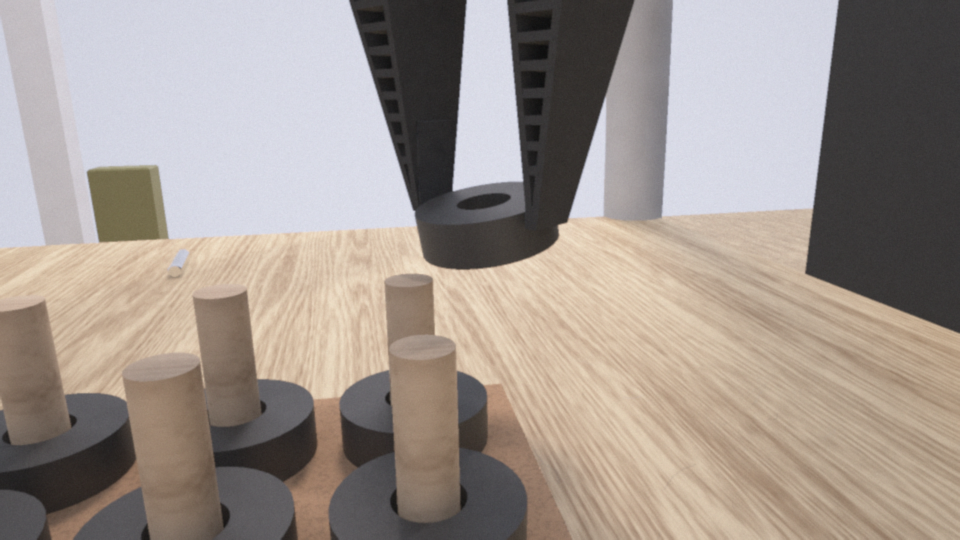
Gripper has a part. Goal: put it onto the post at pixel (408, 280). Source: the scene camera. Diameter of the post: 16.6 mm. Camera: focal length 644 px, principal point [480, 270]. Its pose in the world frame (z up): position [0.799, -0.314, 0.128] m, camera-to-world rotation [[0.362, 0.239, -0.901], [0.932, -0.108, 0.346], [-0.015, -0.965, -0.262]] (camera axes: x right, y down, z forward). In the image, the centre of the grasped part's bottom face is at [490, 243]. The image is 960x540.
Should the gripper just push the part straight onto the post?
No. Tilt the part's rear end 9 degrees right and 6 degrees away from the camera, pivoting on its leading end. Move the part 29.8 mm left and 27.9 mm towards the camera. Then push it straight on.
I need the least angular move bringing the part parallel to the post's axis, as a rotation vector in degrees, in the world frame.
[-10, -2, 0]
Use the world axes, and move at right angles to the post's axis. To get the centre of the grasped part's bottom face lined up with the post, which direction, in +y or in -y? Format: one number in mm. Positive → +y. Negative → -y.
-37.1
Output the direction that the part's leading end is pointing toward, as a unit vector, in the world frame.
[-0.04, 0.18, -0.98]
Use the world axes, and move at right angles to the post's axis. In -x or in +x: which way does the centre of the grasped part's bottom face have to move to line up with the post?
+x
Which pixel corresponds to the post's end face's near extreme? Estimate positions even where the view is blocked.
[407, 287]
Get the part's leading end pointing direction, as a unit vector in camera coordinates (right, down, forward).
[0.16, 0.92, 0.36]
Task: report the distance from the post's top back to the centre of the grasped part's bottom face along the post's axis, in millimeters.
5.7
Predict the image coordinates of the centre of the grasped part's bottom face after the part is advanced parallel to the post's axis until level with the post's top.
[490, 257]
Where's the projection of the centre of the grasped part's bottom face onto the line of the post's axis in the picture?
[408, 263]
